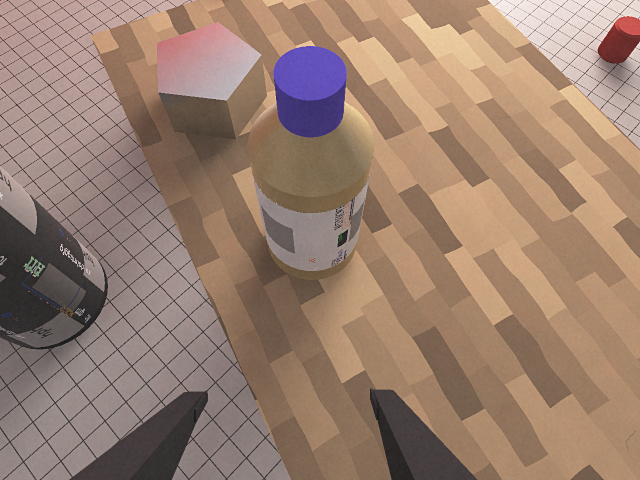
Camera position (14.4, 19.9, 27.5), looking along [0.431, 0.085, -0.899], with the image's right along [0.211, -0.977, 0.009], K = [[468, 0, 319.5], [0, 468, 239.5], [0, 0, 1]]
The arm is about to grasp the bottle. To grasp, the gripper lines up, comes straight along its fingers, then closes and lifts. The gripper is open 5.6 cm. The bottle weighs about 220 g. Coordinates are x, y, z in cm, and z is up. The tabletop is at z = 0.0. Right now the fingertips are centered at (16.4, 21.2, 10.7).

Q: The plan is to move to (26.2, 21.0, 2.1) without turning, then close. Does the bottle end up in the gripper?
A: No

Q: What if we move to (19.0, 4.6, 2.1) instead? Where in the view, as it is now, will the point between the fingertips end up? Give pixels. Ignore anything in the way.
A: (630, 439)
